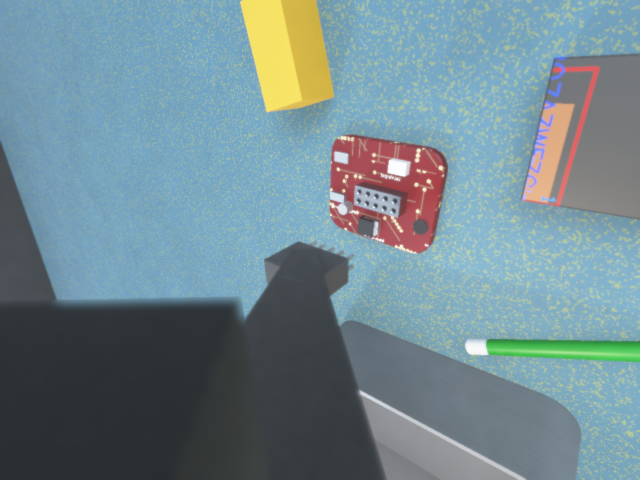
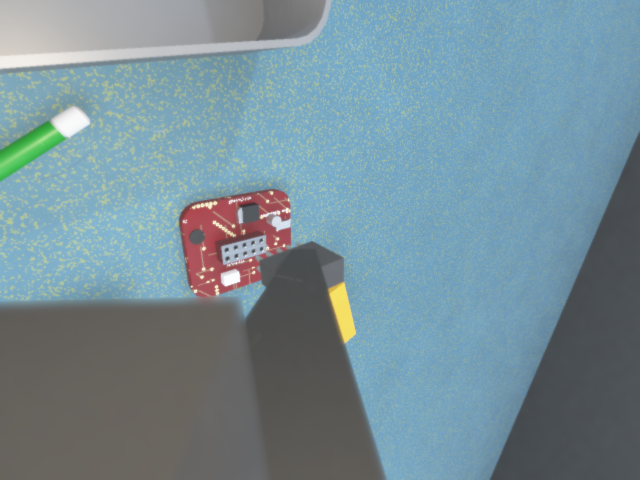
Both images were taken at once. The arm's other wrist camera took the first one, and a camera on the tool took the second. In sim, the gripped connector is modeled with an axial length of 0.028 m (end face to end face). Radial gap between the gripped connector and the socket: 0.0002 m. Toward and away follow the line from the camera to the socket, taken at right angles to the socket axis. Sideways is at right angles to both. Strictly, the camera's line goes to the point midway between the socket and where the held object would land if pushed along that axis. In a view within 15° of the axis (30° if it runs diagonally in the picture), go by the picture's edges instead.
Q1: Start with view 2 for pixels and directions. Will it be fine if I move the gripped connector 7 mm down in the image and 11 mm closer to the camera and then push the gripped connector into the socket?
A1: No. That move goes the wrong way. Twist the gripped connector 3° clockwise, as seen from its rear end. Shift the gripped connector 7 mm down in the image and 11 mm farther from the camera. Then push it straight in.
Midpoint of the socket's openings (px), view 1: (375, 201)
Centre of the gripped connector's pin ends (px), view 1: (333, 254)
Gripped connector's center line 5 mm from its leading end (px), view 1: (326, 258)
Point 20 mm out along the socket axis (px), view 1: (353, 212)
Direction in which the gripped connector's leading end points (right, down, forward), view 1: [0.63, -0.35, 0.70]
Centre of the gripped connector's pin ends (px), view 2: (278, 255)
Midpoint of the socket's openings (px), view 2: (245, 249)
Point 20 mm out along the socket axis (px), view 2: (263, 263)
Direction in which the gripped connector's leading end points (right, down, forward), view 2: [-0.62, -0.32, 0.71]
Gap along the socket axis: 39 mm
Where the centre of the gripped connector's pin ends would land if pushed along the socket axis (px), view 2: (238, 228)
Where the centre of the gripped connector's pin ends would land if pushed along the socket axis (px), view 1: (378, 225)
